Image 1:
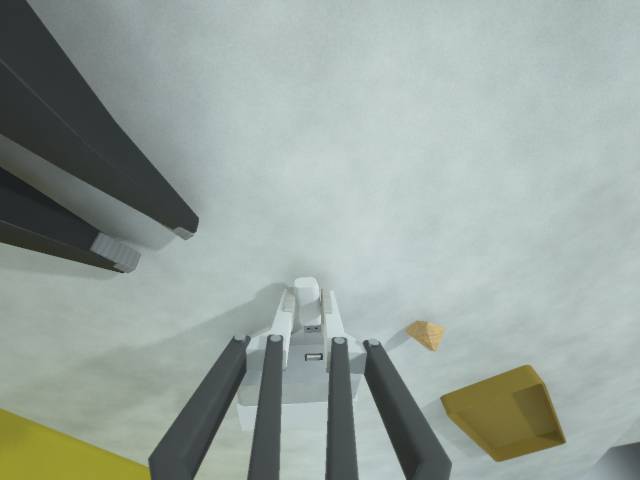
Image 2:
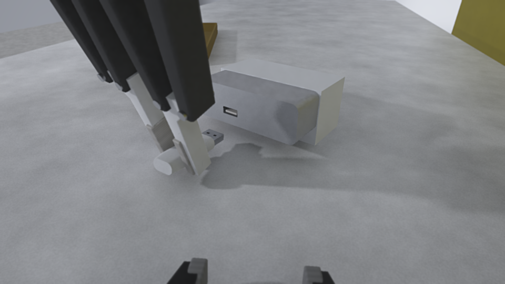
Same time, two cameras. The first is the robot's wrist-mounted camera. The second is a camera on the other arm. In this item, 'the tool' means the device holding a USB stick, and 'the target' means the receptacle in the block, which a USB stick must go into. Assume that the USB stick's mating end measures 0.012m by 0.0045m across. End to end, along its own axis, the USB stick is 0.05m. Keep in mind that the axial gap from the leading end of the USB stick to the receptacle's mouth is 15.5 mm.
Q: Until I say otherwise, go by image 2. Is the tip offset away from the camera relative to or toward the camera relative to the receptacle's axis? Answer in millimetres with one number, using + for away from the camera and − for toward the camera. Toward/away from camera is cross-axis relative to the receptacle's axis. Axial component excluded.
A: 5.7
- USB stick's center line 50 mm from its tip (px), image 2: (162, 166)
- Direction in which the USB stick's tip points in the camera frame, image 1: [0.07, 0.77, 0.64]
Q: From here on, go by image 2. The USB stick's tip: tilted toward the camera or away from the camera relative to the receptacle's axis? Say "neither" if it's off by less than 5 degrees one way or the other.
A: Away
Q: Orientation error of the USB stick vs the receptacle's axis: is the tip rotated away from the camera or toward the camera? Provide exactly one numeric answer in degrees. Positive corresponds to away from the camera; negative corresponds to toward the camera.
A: 10
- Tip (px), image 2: (216, 134)
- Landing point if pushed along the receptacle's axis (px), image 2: (231, 125)
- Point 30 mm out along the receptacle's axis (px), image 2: (198, 127)
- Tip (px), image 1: (313, 329)
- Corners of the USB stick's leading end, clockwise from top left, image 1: (304, 327), (321, 326), (321, 332), (304, 333)
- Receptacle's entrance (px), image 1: (313, 356)
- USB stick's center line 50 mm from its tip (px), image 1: (305, 282)
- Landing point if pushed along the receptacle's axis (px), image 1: (312, 343)
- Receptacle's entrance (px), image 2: (230, 111)
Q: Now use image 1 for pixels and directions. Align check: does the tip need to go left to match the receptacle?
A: No
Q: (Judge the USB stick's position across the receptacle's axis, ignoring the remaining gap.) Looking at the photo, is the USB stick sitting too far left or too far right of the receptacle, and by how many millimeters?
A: Too far left, 2.2 mm
